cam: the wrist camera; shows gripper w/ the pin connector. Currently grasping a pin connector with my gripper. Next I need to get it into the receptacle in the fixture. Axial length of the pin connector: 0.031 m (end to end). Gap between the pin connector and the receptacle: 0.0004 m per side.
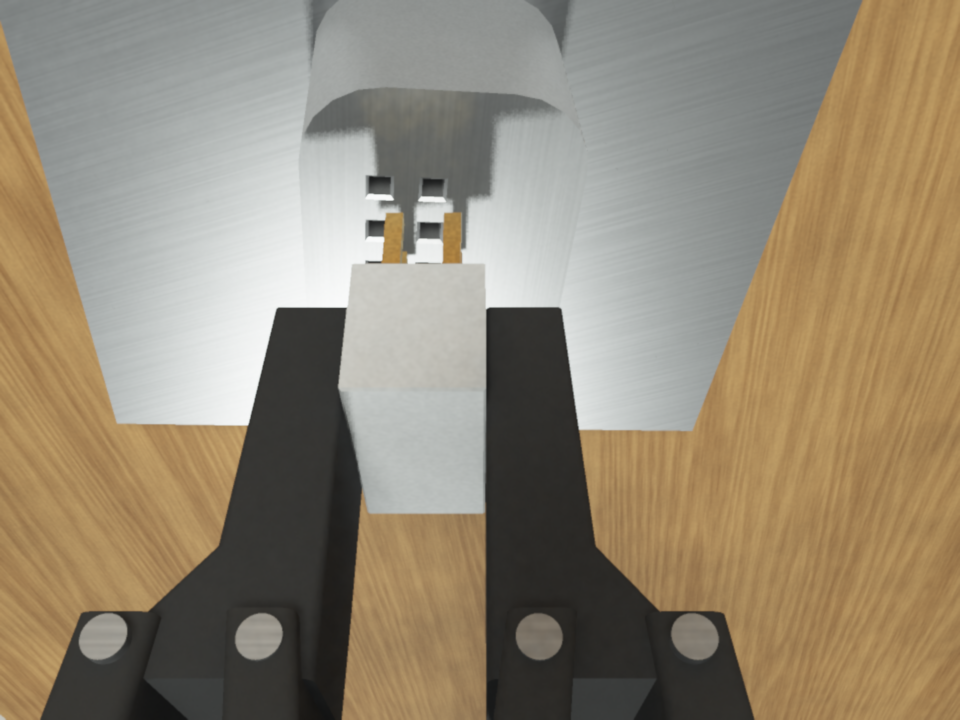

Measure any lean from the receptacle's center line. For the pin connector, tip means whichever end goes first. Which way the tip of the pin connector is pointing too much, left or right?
It points too much to the right.
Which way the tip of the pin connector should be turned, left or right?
It should be turned to the left.
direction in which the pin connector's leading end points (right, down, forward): [0.00, -0.82, 0.57]
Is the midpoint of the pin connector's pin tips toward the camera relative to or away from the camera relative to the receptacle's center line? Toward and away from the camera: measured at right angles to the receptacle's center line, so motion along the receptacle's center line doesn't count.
toward
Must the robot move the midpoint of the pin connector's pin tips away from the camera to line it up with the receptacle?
yes
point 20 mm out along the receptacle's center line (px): x=404, y=338
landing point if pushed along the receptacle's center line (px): x=426, y=235
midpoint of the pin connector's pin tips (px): x=428, y=274
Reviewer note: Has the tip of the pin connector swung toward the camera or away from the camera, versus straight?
The tip has swung 10° toward the camera.
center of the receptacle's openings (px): x=403, y=252
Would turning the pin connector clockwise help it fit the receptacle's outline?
Yes.
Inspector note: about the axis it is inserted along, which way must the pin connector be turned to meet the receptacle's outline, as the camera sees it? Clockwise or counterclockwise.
clockwise
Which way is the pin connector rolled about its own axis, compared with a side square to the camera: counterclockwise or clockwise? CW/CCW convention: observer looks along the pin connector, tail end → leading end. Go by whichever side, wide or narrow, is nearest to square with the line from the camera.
counterclockwise
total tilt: 11°
